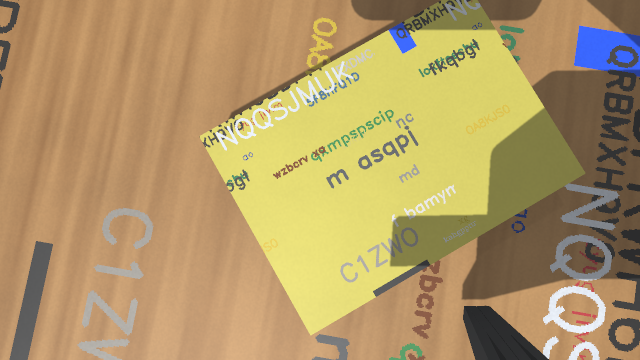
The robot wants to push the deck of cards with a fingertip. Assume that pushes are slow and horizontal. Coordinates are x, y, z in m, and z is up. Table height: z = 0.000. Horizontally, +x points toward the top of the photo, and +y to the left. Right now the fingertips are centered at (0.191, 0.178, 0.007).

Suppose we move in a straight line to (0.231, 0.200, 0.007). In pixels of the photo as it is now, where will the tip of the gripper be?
(394, 170)

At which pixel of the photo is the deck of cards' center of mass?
(386, 158)

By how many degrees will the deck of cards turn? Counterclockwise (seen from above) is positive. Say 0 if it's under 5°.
0

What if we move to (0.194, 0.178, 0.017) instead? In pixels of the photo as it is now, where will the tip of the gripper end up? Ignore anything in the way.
(488, 310)

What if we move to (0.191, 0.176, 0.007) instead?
(482, 312)
